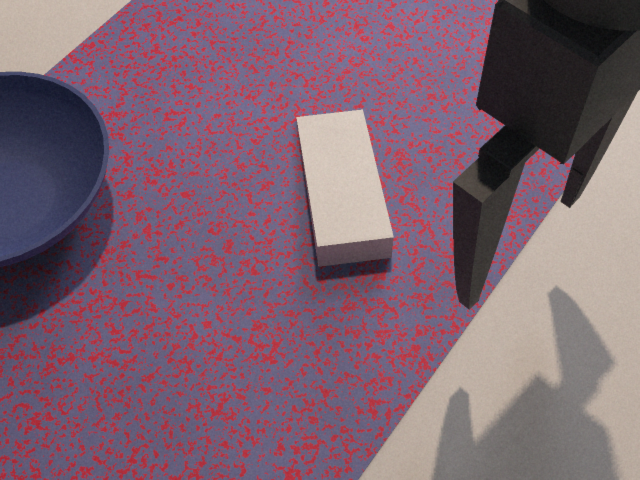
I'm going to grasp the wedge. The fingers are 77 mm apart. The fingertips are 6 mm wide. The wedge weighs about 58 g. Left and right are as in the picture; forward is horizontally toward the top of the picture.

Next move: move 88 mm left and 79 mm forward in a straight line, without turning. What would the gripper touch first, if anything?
Nothing
